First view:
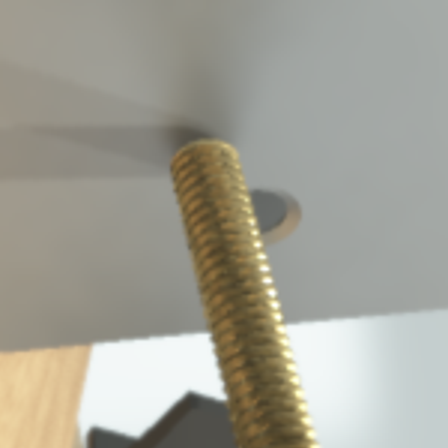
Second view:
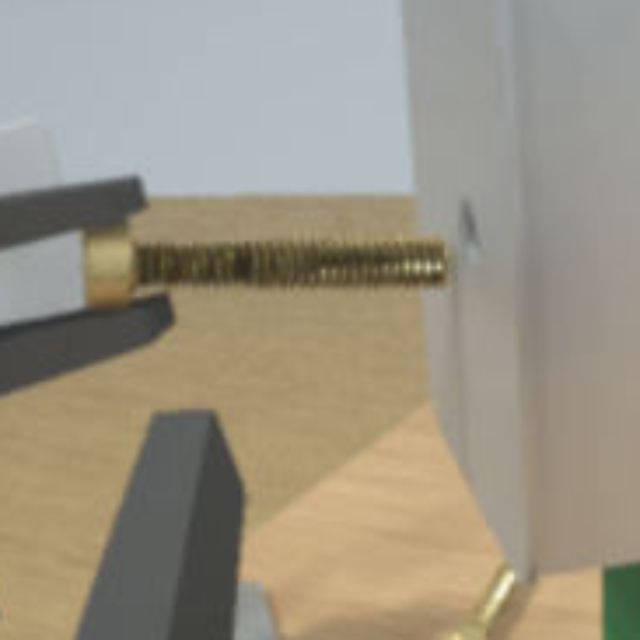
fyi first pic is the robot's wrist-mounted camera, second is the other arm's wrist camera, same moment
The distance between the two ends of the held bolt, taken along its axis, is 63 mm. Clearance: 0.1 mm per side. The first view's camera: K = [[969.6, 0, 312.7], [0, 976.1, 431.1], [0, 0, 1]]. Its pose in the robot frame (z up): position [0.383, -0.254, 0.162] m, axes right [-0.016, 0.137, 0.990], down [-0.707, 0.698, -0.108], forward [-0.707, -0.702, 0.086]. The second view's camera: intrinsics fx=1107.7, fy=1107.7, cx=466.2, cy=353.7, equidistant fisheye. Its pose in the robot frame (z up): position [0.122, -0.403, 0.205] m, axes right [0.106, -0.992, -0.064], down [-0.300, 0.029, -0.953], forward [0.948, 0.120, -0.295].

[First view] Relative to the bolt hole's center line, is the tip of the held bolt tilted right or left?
Left

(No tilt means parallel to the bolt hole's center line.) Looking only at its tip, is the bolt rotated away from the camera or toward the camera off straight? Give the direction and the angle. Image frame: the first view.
Toward the camera, 4°

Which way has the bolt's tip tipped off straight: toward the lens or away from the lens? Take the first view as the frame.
Toward the lens, by 4°.

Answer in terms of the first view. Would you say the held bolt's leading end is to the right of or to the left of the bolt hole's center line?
Left

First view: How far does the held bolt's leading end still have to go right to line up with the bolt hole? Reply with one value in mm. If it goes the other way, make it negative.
6.4

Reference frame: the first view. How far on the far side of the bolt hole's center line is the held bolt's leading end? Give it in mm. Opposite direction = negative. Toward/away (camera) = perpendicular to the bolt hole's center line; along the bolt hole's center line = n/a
-15.1

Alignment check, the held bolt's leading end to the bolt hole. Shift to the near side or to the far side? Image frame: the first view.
Far side
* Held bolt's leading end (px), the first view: (203, 162)
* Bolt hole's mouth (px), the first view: (255, 218)
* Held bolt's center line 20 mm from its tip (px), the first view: (235, 283)
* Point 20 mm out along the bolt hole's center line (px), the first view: (270, 327)
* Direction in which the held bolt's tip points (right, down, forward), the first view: [-0.25, -0.89, 0.38]
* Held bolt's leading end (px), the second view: (444, 262)
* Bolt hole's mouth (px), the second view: (468, 237)
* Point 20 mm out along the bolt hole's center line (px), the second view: (347, 250)
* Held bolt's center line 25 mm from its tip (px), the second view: (305, 263)
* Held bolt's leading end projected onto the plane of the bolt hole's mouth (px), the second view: (454, 261)
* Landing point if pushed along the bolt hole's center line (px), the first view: (202, 151)
